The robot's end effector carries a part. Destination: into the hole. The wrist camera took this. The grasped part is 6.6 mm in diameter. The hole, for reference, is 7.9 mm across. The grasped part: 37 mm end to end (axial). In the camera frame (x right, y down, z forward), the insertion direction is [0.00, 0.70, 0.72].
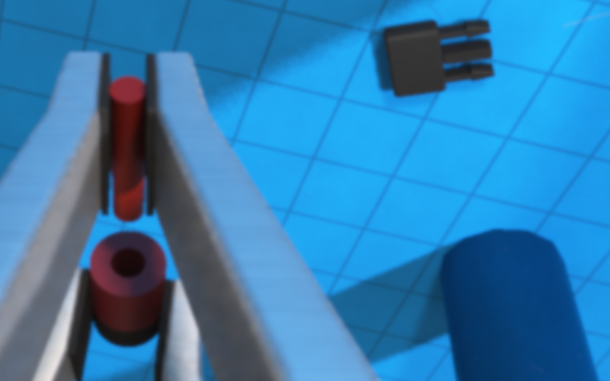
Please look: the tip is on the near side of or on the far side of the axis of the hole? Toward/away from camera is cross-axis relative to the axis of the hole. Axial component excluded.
near side

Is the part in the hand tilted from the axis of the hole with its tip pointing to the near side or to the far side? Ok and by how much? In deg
0°

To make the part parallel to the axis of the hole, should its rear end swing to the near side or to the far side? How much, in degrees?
0°
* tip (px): (128, 209)
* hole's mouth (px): (128, 262)
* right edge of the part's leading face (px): (144, 209)
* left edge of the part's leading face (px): (112, 209)
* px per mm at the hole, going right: 4.4
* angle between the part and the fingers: 74°
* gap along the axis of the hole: 22.3 mm
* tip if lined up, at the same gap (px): (127, 203)
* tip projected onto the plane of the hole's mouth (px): (128, 268)
